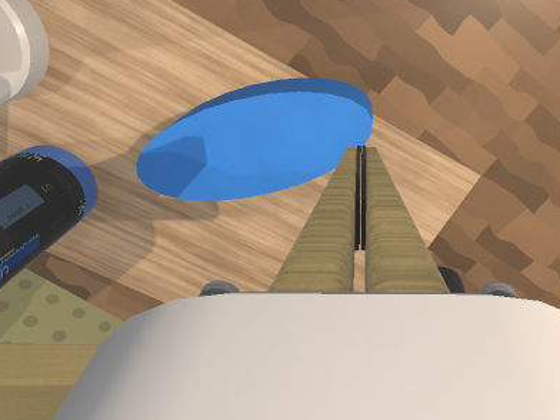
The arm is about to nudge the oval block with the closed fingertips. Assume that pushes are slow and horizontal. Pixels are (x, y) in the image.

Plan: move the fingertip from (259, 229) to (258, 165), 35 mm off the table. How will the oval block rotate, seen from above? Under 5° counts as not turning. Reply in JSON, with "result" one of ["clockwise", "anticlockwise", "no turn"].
{"result": "no turn"}
